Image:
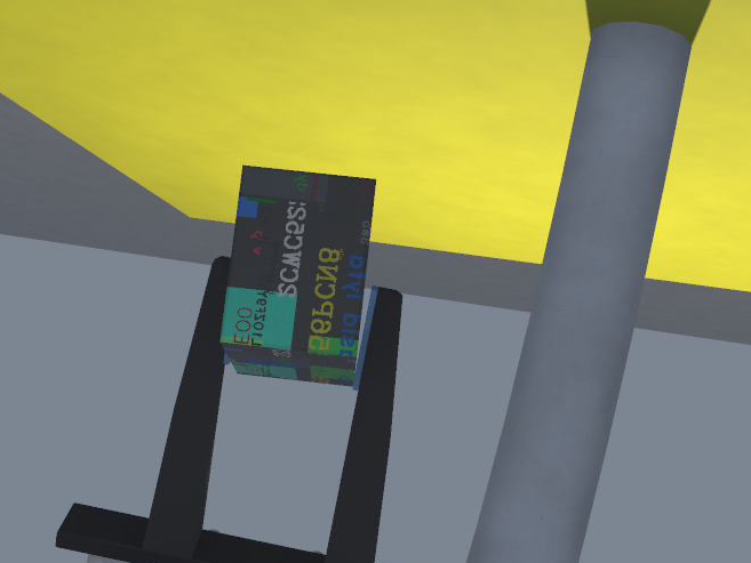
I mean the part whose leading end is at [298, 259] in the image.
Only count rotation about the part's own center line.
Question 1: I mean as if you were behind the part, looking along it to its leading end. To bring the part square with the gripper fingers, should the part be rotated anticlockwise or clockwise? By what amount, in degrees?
5° anticlockwise
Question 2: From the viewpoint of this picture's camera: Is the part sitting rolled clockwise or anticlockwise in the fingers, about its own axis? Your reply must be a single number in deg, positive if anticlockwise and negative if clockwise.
5
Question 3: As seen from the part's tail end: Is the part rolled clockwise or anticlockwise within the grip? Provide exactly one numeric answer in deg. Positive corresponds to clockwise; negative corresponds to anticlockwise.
5
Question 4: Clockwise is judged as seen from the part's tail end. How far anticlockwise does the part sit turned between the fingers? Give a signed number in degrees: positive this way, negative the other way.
-5
